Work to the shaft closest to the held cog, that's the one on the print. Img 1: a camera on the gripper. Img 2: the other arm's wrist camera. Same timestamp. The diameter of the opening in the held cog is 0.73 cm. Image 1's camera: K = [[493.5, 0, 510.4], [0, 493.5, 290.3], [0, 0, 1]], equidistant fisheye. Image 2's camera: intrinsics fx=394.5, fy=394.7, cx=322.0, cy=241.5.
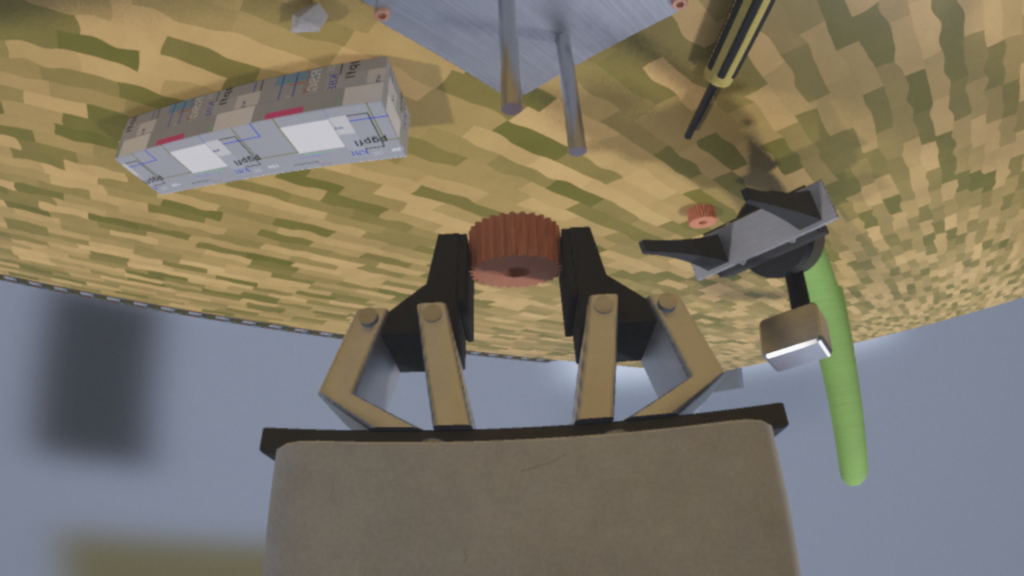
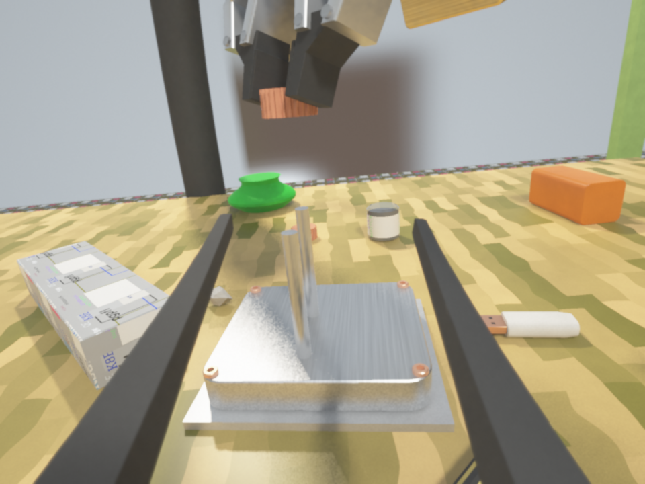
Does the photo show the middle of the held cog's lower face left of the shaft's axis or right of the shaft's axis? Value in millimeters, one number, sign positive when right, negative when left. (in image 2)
-0.5
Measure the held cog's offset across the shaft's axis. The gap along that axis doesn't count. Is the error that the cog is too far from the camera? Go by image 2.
Yes
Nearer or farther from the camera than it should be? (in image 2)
farther
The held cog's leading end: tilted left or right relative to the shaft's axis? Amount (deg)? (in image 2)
left, 1 degree
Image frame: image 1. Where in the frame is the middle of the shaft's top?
(511, 109)
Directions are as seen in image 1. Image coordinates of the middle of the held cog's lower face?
(514, 232)
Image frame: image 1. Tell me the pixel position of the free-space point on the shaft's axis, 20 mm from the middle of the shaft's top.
(514, 162)
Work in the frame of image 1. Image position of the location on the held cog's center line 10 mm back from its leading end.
(515, 266)
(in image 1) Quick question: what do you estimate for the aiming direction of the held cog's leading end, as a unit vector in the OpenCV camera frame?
[-0.04, -0.95, 0.32]
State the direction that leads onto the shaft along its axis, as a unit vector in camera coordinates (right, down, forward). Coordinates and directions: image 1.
[-0.04, -0.95, 0.30]
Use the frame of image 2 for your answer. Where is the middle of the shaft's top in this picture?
(301, 208)
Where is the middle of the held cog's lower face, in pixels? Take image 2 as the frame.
(290, 116)
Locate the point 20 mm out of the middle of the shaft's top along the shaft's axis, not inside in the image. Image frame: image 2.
(297, 167)
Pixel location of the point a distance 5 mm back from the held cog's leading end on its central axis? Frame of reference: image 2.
(289, 104)
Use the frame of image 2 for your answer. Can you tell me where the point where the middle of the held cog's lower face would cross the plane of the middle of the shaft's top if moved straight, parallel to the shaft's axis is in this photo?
(300, 208)
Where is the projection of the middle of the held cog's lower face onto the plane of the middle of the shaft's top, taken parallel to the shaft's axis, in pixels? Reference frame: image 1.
(508, 109)
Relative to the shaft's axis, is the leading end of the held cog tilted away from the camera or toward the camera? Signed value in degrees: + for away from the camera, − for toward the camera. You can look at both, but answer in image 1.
1
